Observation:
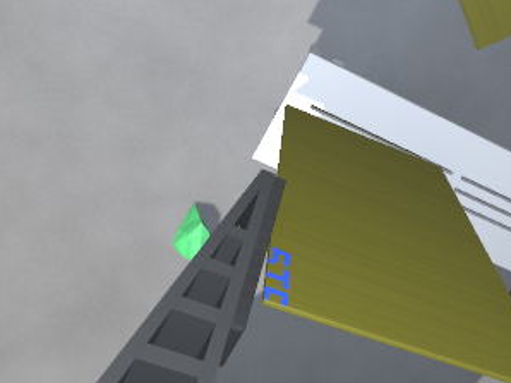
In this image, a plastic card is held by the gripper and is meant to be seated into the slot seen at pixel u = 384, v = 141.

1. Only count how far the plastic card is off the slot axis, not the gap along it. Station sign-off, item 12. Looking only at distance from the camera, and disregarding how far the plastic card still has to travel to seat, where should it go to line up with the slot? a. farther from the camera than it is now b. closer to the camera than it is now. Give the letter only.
a

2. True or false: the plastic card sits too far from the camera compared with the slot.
False

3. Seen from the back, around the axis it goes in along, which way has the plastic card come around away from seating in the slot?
Counterclockwise

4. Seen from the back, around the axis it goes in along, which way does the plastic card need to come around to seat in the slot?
Clockwise

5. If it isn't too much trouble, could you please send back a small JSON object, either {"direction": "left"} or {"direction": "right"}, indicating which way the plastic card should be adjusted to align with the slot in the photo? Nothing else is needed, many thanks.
{"direction": "right"}
